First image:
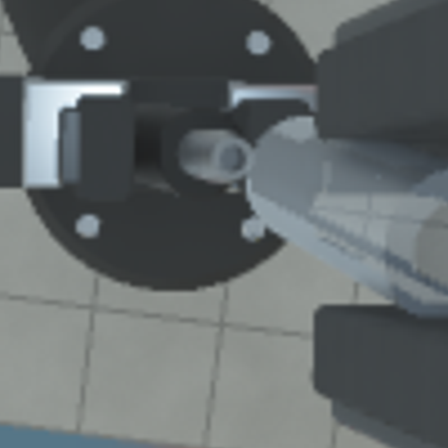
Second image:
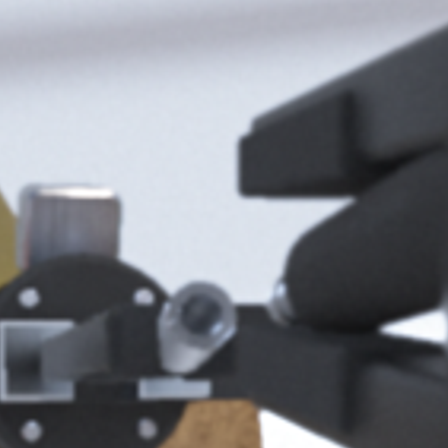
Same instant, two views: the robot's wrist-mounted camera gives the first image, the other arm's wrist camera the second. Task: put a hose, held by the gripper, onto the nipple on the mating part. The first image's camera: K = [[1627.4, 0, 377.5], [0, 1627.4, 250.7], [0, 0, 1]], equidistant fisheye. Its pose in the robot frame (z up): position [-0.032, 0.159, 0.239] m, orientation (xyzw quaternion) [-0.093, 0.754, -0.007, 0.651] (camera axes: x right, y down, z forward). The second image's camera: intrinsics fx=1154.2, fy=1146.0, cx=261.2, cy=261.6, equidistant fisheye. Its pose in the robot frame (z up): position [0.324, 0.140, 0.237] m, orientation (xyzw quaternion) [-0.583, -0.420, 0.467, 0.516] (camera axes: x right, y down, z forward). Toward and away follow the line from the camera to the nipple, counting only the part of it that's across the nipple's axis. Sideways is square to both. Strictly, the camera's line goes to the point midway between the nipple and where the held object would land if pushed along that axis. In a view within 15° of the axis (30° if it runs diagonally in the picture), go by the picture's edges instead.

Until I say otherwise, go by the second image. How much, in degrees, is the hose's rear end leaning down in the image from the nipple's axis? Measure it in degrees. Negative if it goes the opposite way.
4
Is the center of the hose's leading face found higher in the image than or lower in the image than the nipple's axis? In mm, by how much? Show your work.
Leading end at (201, 314), nipple at (287, 302)
Gap along the axis ≈ 54.3 mm
Pushed straight on, it lands at (286, 266)
Its miss has a component of 32.5 px up in the image
Scale that way ≈ 7.78 px/mm
Offset = 32.5 / 7.78 = 4.2 mm
=> 4.2 mm higher
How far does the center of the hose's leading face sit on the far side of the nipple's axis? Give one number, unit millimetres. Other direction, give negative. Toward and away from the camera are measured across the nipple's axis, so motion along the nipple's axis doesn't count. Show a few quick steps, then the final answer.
The second image: leading end at (201, 314), nipple at (287, 302)
The first image: leading end at (305, 177), nipple at (232, 158)
Let g be the gap along the axis, d the offset away from the second image's camera, and s the offset downward in the second image
s ≈ -4.2 mm
In the second image it looks 14.5 mm out along the axis: 0.3 g - 0.95 d - 0.05 s = 14.5
In the first image it looks 0.7 mm across the axis (down is positive): 0.95 d + 0.3 s = 0.7
Solving: g = 54.2 mm, d = 2.1 mm
=> 2.1
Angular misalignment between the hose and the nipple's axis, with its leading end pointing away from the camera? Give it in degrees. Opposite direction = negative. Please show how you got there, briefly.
Leading end at (201, 314)
30 mm back along its center line: (184, 337)
If it were straight, that would be at (171, 331)
The difference has a component of 8.8 px away from the camera
At about 4.92 px/mm, that's 8.8 / 4.92 = 1.8 mm
Its rear end leans asin(1.8 / 30) = 3° that way, so its leading end points toward the camera
=> -3
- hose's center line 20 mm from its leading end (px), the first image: (372, 208)
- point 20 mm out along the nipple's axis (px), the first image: (268, 164)
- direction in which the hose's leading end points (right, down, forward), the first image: [-0.33, -0.17, 0.93]
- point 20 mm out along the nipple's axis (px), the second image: (250, 319)
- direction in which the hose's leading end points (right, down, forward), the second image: [0.17, -0.19, -0.97]
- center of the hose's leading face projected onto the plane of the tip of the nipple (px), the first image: (198, 158)
